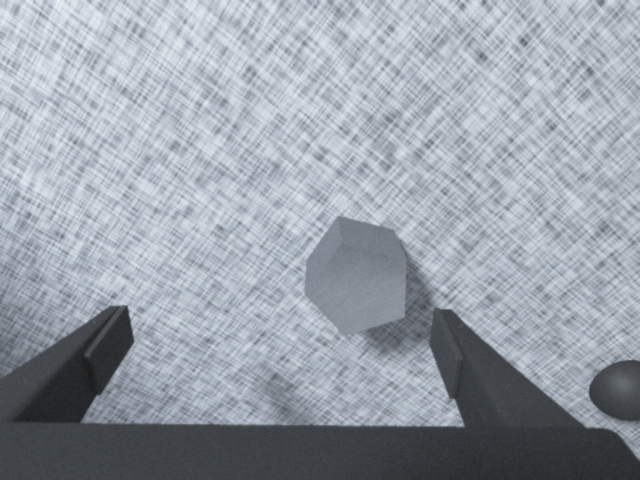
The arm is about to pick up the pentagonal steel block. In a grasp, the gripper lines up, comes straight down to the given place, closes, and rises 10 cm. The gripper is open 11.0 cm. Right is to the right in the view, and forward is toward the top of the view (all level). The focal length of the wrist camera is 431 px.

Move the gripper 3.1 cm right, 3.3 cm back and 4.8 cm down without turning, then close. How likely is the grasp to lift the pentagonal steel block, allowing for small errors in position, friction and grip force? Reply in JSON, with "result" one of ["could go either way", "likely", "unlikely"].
{"result": "unlikely"}

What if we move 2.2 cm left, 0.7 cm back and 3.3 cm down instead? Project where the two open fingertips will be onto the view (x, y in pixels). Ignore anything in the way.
(115, 292) and (363, 295)

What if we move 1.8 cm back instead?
(140, 361) and (427, 364)
